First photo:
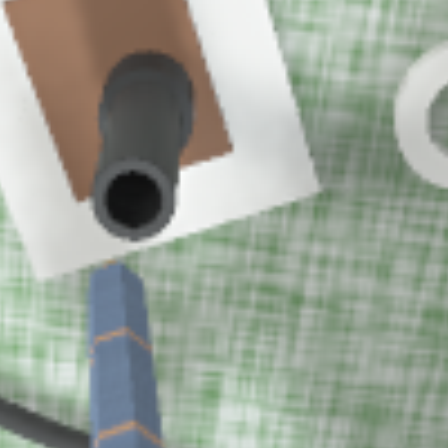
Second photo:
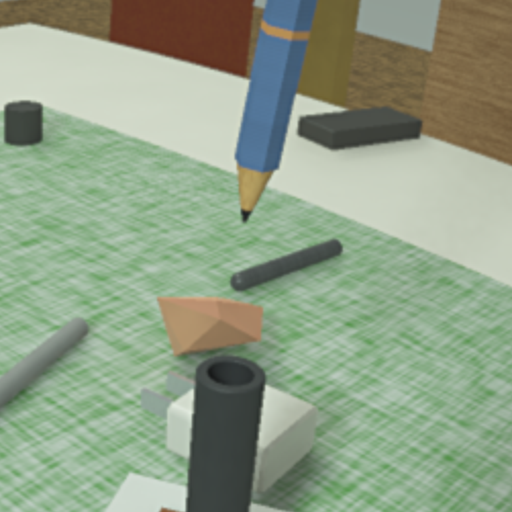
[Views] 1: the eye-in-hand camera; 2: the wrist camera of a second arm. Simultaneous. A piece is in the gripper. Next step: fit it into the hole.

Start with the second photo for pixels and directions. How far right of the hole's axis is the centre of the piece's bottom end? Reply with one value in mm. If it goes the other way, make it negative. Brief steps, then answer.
Leading end at (244, 221), hole at (231, 372)
Gap along the axis ≈ 31.0 mm
Pushed straight in, it lands at (228, 367)
Its miss has a component of 2.7 px left
Scale that way ≈ 5.07 px/mm
Offset = 2.7 / 5.07 = 0.5 mm
Final answer: -0.5
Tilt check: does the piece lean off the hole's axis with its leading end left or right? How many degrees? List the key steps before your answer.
Leading end at (244, 221)
30 mm back along its center line: (277, 65)
If it were straight, that would be at (262, 62)
The difference has a component of 15.6 px right
At about 5.91 px/mm, that's 15.6 / 5.91 = 2.6 mm
Its back end leans asin(2.6 / 30) = 5° that way, so its leading end points left
Final answer: 5° left
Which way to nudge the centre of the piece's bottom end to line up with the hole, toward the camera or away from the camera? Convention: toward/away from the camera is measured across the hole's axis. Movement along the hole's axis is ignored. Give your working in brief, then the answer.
The second photo: leading end at (244, 221), hole at (231, 372)
The first photo: leading end at (112, 261), hole at (133, 200)
Let g be the gap along the axis, d the offset away from the second photo's camera, and s the offset to the right in the second photo
s ≈ -0.5 mm
In the second photo it looks 27.6 mm out along the axis: 0.86 g + 0.52 d = 27.6
In the first photo it looks 9.0 mm out along the axis: 0.32 g - 0.71 d - 0.62 s = 9.0
Solving: g = 31.0 mm, d = 1.7 mm
Final answer: toward
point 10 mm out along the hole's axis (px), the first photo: (130, 221)
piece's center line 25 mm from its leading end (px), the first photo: (117, 326)
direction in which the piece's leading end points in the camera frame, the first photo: [-0.06, -0.54, 0.84]
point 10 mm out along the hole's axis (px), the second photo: (235, 327)
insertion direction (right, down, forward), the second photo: [-0.12, 0.80, 0.59]
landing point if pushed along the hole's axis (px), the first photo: (124, 191)
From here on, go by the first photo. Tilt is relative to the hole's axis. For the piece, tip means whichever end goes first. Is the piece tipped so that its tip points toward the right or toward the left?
Its tip points toward the left.
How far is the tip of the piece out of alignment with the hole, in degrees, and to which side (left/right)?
5 degrees, left
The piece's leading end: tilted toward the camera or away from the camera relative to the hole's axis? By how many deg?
2° away
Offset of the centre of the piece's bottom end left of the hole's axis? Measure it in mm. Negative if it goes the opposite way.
1.7
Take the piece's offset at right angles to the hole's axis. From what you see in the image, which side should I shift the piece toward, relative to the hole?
The right
